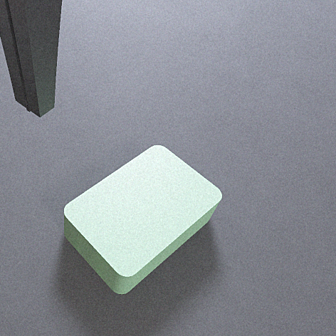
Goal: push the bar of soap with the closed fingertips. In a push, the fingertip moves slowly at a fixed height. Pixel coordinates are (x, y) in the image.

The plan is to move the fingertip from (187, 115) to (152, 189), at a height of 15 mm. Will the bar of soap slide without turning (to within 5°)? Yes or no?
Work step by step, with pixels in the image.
In the image, it goes mostly down.
The center of mass is at (141, 213). Projected to the push's height, it's at (142, 209).
The push's line passes through the center of mass.
Pushing down, through the center of mass, slides it with almost no turn.
Answer: Yes
